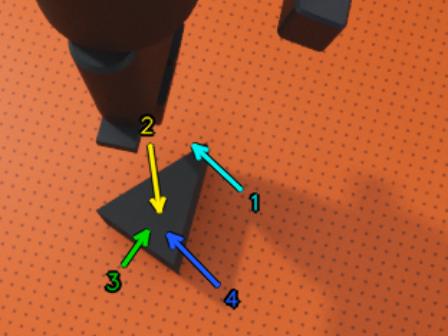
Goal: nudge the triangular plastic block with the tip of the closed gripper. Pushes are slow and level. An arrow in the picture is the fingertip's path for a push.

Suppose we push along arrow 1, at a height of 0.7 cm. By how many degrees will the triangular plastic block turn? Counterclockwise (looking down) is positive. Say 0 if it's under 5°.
24
